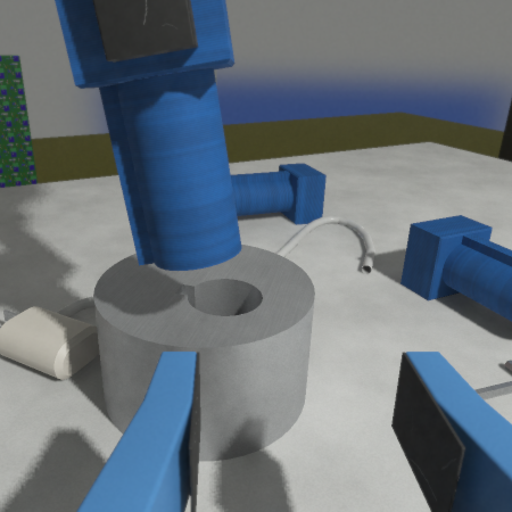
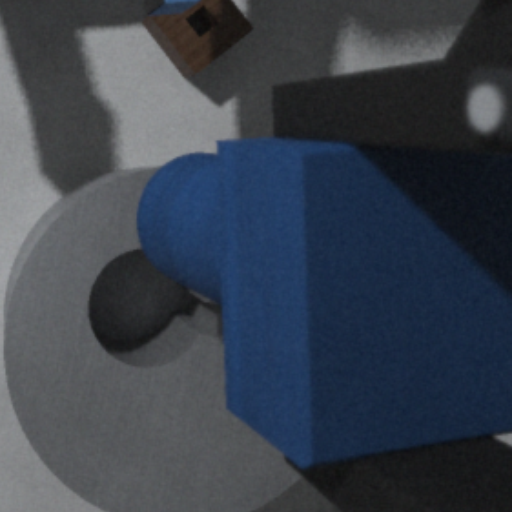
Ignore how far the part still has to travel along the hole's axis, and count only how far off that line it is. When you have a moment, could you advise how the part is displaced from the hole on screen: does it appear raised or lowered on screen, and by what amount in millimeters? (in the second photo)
Raised, 24.9 mm
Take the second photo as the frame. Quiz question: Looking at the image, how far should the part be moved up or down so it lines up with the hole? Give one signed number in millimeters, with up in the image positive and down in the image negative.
-24.9 mm
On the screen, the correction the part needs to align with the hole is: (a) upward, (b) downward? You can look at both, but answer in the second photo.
(b) downward
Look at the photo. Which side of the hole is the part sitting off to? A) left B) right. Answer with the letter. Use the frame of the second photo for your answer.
B
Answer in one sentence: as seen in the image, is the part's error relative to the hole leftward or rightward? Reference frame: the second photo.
Its error is rightward.
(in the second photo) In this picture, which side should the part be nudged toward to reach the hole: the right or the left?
It should be nudged toward the left.
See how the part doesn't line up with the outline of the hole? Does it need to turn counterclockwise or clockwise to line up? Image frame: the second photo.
clockwise
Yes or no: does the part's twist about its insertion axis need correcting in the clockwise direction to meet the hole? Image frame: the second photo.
Yes
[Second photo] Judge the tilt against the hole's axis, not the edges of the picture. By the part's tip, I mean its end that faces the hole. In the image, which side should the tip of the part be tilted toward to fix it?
Right
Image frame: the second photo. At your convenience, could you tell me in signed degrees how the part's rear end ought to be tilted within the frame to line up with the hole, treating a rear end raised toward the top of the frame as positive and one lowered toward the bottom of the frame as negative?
+4°
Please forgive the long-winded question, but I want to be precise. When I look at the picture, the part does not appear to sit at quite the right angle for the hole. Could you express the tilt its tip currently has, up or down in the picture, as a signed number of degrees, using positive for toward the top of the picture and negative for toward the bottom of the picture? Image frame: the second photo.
+4°
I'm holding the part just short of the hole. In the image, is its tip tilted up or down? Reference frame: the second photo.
Up
